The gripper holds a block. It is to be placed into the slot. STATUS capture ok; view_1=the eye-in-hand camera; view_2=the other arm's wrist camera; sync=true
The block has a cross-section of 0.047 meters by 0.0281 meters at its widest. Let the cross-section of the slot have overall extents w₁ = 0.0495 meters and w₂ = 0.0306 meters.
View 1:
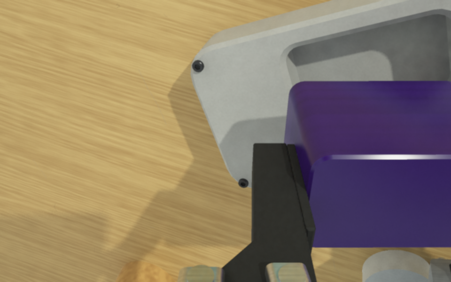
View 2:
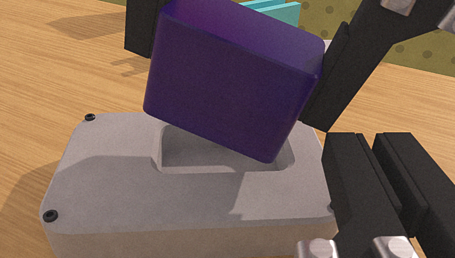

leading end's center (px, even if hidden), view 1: (365, 123)
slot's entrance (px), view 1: (369, 79)
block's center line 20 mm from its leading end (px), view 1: (388, 165)
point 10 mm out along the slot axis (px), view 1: (370, 93)
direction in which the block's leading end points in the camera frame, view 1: [0.00, -0.57, 0.82]
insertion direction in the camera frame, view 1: [0.25, -0.54, 0.80]
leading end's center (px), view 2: (217, 116)
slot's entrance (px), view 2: (222, 141)
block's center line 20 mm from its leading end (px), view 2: (234, 68)
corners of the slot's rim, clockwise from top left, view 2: (160, 120), (276, 118), (292, 166), (155, 170)
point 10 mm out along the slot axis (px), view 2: (222, 121)
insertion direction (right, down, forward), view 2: [-0.04, 0.80, 0.59]
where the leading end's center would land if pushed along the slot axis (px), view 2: (216, 151)
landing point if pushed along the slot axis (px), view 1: (364, 97)
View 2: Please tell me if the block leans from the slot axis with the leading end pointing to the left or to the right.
left
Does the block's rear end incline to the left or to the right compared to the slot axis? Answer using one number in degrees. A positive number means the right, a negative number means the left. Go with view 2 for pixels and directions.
+14.3
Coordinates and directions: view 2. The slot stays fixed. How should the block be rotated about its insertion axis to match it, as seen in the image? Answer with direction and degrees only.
counterclockwise 19.7 degrees
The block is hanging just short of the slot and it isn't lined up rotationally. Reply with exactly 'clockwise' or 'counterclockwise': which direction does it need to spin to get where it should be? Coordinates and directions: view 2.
counterclockwise
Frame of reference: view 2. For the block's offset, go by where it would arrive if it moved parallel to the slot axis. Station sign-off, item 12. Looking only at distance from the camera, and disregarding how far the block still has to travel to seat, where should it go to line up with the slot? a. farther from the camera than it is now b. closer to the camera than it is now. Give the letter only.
a
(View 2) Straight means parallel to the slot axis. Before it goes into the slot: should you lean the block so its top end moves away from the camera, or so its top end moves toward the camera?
away
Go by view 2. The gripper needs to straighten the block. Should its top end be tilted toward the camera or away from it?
away
